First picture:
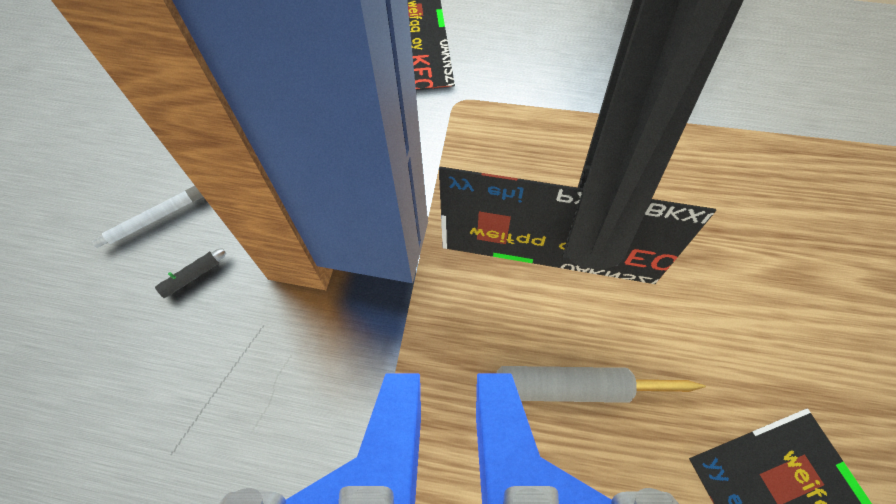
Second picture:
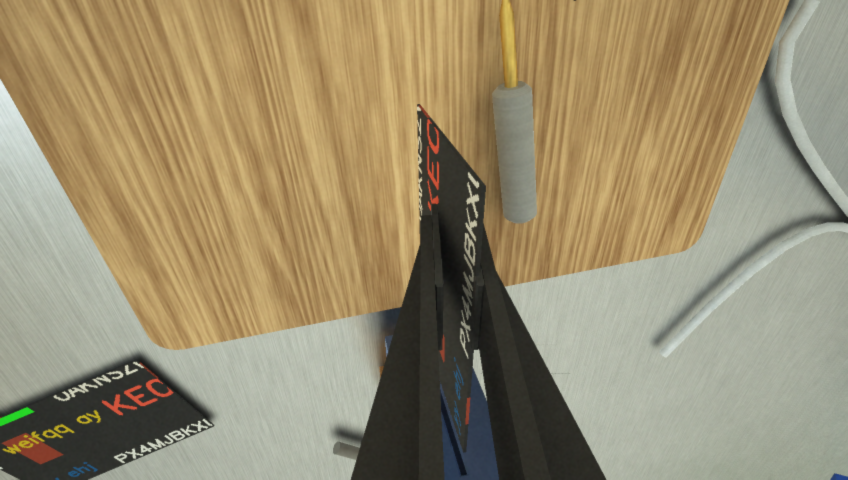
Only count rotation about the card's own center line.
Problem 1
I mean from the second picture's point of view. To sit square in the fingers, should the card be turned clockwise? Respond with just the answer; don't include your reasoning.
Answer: Yes
